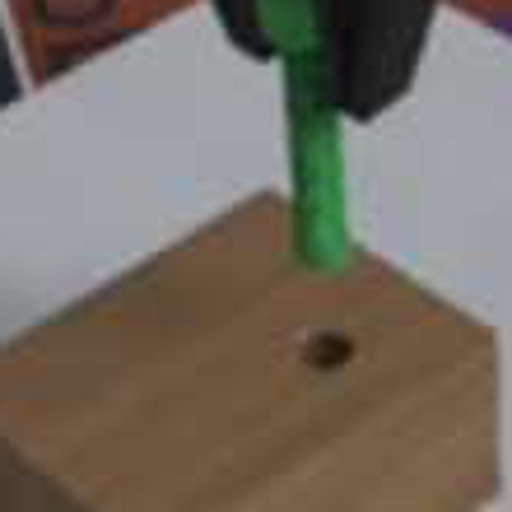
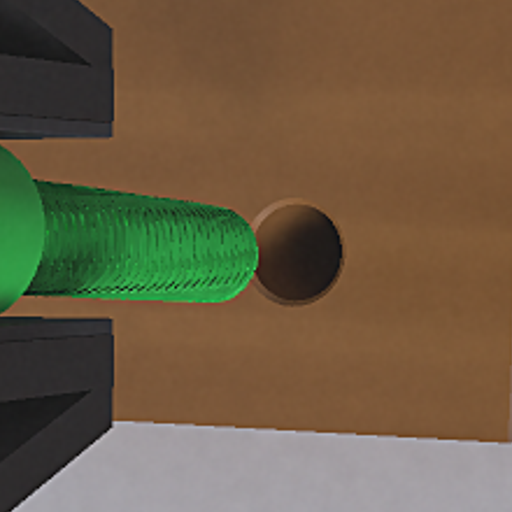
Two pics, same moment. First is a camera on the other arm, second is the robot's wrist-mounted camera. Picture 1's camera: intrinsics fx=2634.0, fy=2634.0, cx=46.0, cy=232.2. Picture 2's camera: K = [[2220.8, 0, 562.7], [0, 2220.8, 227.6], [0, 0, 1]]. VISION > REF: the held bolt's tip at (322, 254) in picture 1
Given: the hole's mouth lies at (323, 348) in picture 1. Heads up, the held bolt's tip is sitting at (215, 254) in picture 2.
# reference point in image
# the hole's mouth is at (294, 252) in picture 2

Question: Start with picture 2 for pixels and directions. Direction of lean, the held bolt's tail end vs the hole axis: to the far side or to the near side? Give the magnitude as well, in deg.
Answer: 0 degrees

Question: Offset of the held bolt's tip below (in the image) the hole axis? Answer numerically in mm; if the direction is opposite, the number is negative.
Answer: 1

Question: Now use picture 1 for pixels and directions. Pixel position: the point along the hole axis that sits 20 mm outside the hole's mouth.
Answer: (310, 178)

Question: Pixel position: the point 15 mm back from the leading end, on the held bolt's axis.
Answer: (313, 120)

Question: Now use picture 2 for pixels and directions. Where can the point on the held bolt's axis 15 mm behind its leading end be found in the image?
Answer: (77, 241)

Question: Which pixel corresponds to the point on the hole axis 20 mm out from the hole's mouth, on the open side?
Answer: (136, 236)

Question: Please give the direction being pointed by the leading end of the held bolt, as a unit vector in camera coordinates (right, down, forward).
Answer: [0.25, 0.05, 0.97]

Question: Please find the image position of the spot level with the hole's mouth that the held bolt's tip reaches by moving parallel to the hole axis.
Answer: (298, 261)

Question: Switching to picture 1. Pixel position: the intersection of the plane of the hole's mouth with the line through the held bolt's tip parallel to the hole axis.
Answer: (329, 349)
